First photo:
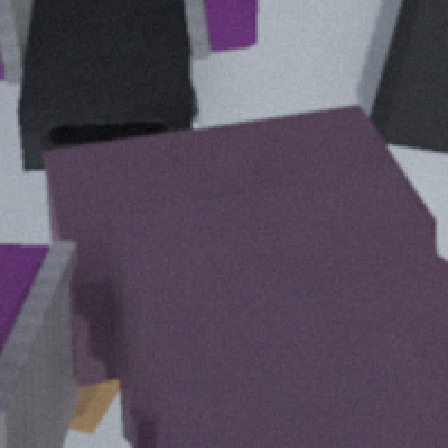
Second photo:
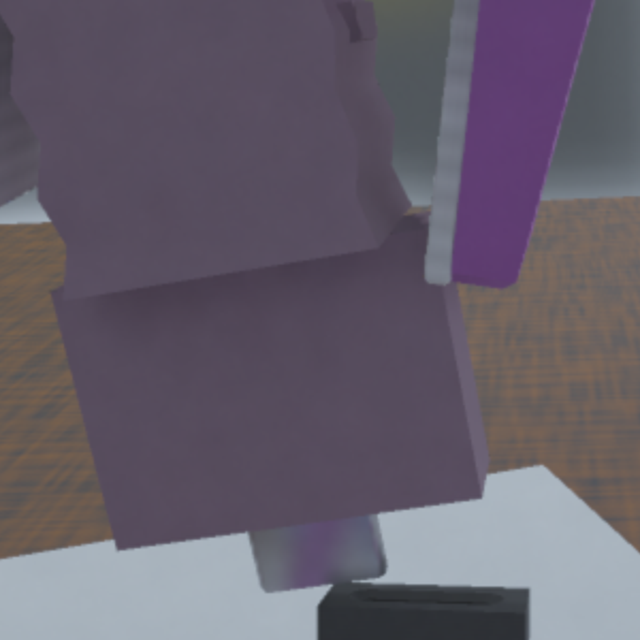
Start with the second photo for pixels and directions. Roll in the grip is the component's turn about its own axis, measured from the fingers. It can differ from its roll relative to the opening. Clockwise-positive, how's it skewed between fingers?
-2°
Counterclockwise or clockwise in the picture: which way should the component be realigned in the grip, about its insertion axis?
clockwise
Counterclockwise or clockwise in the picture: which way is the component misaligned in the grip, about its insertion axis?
counterclockwise
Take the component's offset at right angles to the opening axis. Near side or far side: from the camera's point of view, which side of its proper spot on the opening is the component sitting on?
Far side
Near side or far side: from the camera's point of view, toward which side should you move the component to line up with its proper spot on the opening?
Near side
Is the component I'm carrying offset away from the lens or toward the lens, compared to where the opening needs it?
It's offset away from the lens.
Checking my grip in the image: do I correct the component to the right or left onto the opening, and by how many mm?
Right, 9 mm
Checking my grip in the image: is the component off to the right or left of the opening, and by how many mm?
Left, 9 mm
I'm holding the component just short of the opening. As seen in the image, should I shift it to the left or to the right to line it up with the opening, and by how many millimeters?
To the right, 9 mm
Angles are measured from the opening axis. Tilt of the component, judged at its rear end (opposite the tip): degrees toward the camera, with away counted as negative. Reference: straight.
8°
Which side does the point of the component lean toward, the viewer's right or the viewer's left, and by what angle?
The viewer's right, 11°
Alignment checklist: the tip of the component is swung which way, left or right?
right
